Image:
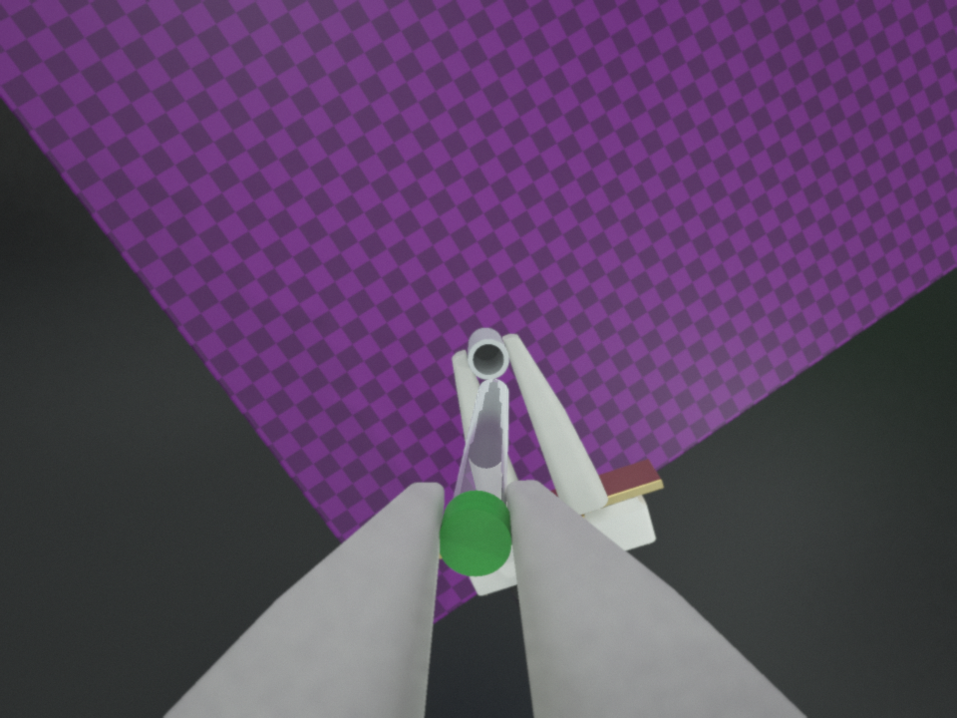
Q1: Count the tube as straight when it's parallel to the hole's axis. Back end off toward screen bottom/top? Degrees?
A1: Toward screen bottom, 3°
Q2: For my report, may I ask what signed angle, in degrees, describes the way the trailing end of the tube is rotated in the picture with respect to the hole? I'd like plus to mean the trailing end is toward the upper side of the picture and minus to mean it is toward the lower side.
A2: -3°
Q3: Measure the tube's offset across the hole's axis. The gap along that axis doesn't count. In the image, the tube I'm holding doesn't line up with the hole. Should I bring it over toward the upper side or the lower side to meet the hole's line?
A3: upper
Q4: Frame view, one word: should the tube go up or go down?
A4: up
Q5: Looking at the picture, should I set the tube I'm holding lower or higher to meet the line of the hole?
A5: higher
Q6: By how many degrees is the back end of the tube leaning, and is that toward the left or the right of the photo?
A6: 4°, toward the left.
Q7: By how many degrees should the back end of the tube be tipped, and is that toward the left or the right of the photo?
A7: 4°, toward the right.
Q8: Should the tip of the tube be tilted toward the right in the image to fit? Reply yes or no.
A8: no
